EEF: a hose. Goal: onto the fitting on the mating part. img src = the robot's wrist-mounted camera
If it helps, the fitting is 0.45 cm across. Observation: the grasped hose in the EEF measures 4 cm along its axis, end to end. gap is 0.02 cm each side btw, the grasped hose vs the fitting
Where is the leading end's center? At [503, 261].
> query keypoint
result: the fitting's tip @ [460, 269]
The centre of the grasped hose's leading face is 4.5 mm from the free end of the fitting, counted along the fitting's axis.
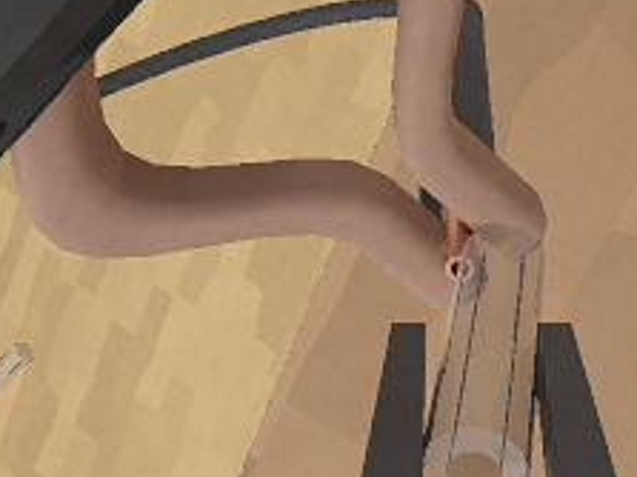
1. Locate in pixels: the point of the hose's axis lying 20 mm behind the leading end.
[490, 353]
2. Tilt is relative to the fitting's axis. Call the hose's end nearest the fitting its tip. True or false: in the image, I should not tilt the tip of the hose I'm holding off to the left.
False
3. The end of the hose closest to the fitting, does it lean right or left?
It leans right.
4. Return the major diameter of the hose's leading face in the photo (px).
86 px
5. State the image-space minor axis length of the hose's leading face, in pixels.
75 px
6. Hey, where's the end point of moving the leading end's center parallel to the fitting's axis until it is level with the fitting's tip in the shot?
[501, 244]
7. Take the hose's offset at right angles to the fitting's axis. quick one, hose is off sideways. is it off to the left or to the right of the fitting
to the right
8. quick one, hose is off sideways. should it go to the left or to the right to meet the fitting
to the left
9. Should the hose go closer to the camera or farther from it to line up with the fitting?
Farther
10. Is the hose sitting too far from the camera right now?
No
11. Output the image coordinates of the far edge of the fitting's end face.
[460, 281]
